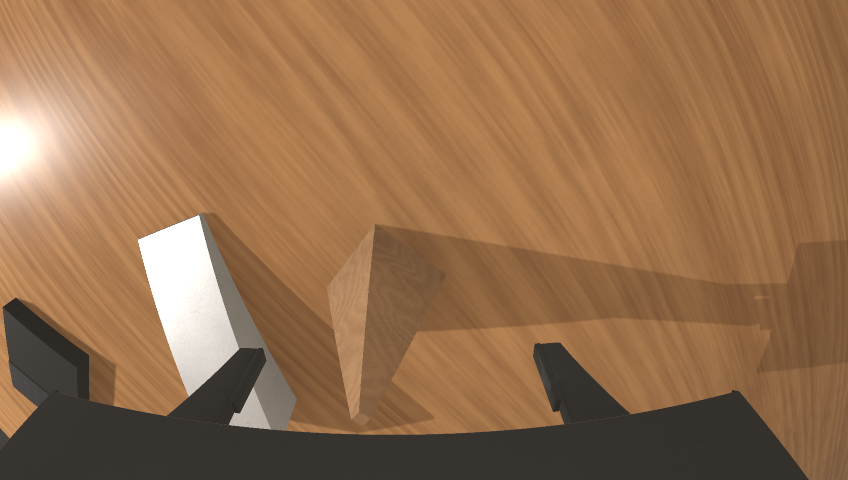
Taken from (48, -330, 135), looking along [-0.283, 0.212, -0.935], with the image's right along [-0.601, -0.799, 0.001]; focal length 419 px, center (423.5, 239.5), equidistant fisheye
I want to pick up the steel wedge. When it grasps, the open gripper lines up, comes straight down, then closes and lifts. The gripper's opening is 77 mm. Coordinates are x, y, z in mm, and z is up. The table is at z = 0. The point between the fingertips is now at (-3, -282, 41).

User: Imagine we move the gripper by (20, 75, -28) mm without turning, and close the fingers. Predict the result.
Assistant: It's held firmly, and lifts cleanly.

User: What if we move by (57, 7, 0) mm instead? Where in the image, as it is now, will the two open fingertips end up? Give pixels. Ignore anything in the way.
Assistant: (122, 220) and (383, 205)
